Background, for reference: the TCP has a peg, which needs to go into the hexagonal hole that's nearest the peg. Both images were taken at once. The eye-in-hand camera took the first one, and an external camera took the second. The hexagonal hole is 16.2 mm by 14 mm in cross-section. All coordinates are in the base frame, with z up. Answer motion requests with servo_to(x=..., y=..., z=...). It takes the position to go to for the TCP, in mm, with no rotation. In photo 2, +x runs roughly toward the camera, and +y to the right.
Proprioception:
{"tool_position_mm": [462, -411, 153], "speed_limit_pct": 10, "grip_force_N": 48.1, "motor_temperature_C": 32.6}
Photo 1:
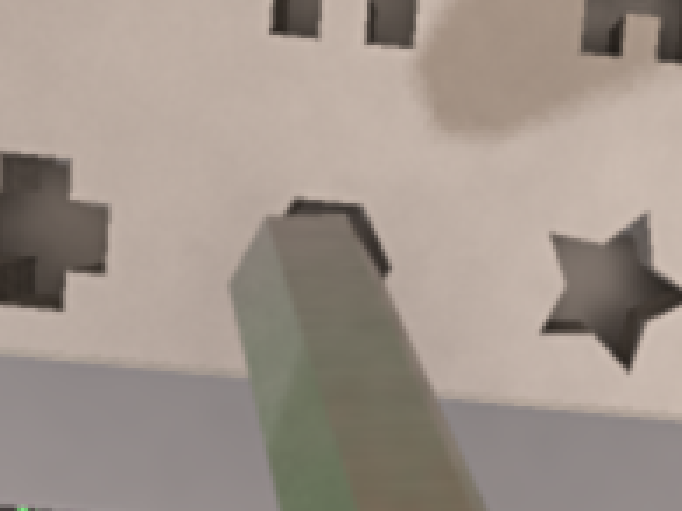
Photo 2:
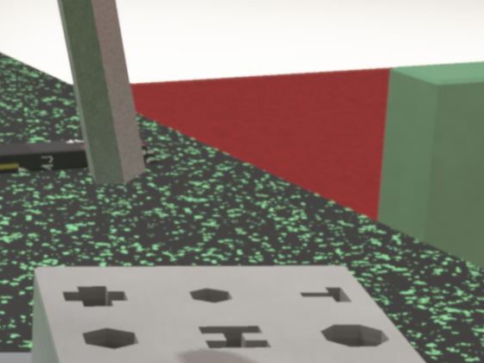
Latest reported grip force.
48.1 N
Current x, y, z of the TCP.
[462, -411, 153]
